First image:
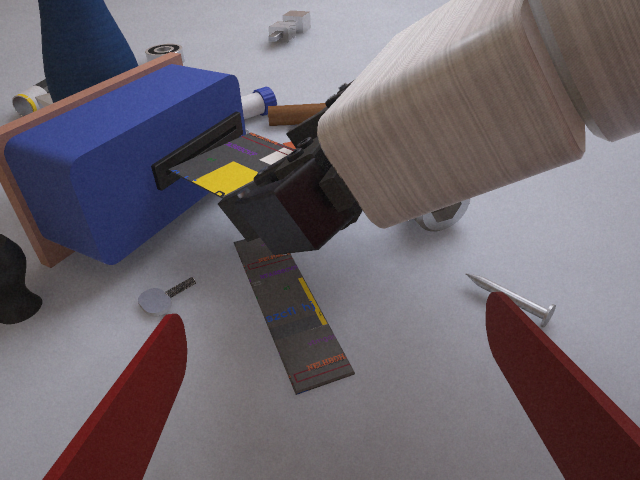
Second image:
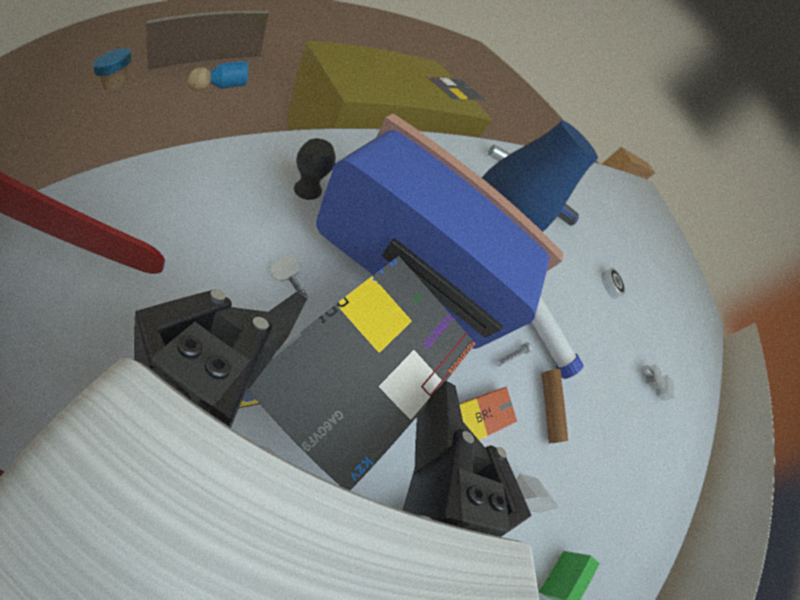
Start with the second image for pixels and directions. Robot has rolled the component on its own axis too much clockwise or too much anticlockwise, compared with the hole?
clockwise
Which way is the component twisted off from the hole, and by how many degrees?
Clockwise, 2°
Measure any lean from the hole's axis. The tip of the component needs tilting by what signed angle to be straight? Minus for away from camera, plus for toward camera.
+2°
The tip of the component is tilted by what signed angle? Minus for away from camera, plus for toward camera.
-2°
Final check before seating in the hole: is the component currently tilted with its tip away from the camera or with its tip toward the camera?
It is tilted with its tip 2° away from the camera.
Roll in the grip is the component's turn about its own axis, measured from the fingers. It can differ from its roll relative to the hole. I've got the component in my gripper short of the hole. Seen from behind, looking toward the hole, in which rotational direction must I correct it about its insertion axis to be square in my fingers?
Counter-clockwise
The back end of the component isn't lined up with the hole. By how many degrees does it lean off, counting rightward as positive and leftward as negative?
-11°
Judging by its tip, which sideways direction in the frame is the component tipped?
Right
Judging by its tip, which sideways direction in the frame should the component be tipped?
Left
